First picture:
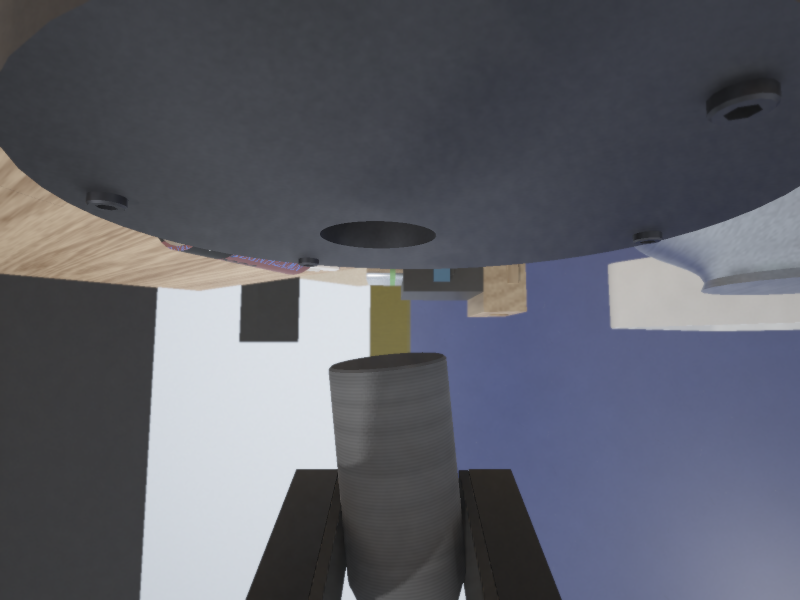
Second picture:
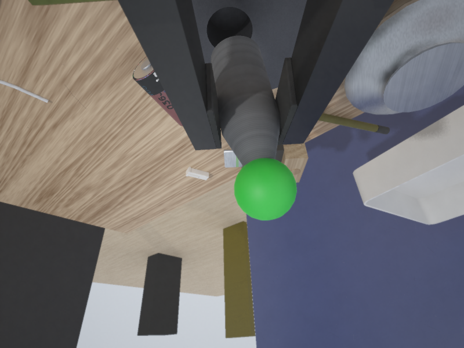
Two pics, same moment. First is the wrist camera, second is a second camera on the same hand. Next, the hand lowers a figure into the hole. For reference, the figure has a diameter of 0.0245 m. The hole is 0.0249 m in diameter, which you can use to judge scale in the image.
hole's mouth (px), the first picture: (378, 236)
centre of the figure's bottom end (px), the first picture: (387, 360)
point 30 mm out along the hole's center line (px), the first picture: (377, 377)
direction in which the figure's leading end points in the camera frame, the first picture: [-0.10, -1.00, 0.02]
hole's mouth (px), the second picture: (229, 31)
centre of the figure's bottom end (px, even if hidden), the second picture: (235, 58)
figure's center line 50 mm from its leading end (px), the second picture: (254, 142)
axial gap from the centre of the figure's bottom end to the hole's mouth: 26.4 mm
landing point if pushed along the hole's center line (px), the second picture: (233, 29)
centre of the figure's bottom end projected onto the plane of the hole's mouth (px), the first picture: (387, 235)
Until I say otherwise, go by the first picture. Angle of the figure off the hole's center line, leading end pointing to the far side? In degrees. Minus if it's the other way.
-4.3
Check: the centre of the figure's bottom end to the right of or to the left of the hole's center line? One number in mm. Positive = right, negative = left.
2.0
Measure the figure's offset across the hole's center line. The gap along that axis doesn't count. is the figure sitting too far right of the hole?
yes
